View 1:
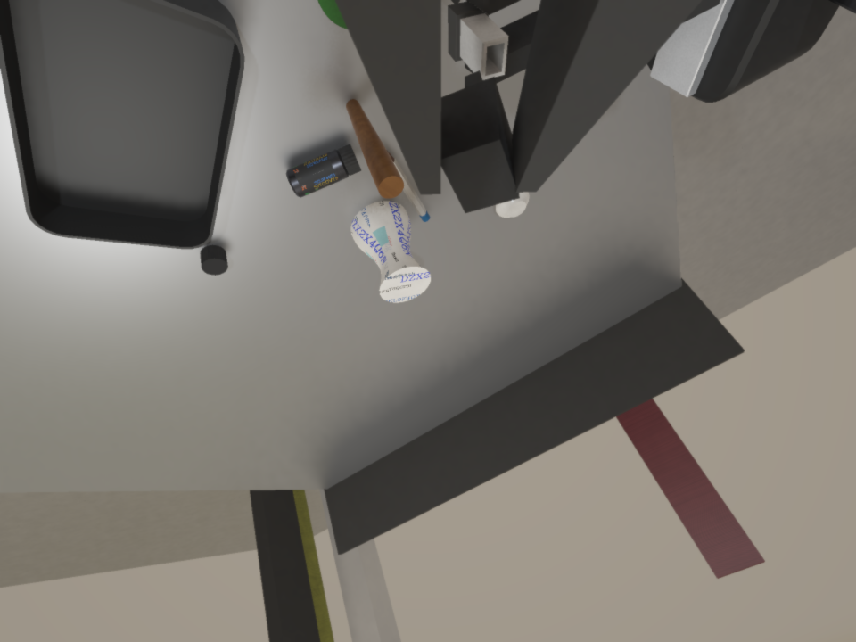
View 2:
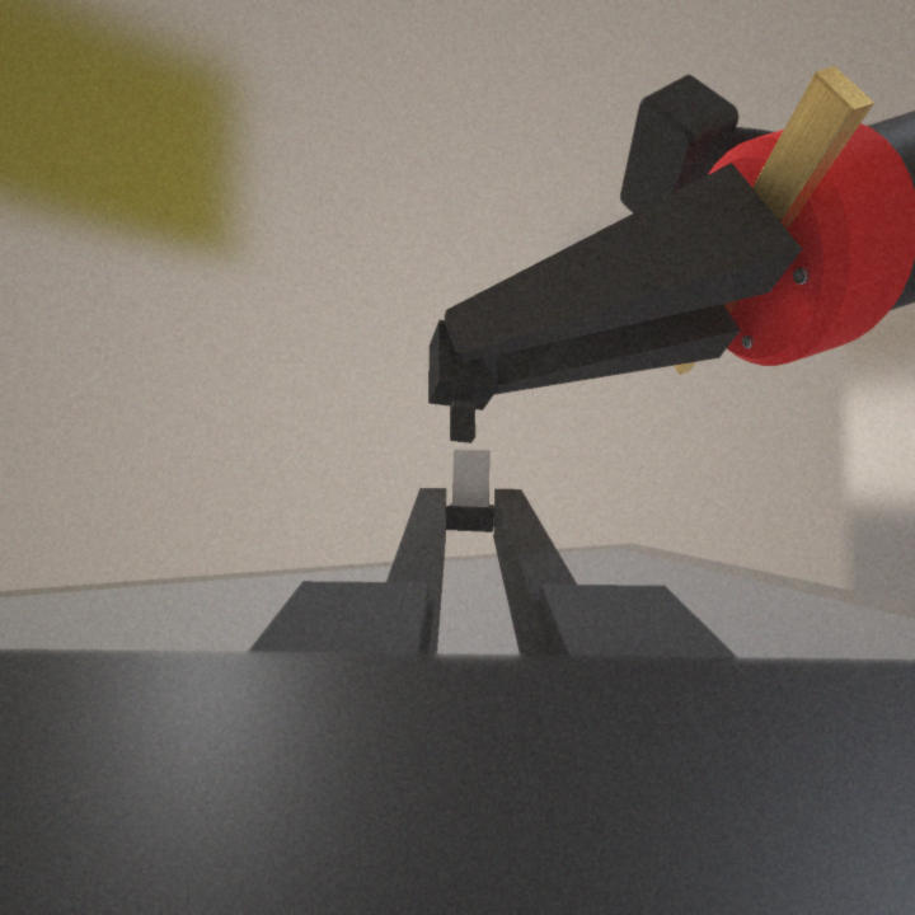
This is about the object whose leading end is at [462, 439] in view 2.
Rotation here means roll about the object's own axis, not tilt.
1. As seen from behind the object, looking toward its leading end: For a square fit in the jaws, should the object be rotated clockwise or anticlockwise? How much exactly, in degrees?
22° clockwise

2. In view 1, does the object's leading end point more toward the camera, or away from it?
Away

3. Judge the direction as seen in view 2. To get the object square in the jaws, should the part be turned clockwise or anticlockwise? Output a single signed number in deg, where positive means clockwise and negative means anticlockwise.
-22

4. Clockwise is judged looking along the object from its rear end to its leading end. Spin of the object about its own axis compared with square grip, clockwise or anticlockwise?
Anticlockwise

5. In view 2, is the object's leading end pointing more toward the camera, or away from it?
Toward

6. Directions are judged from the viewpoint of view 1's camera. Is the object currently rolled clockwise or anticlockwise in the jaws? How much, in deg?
22° anticlockwise
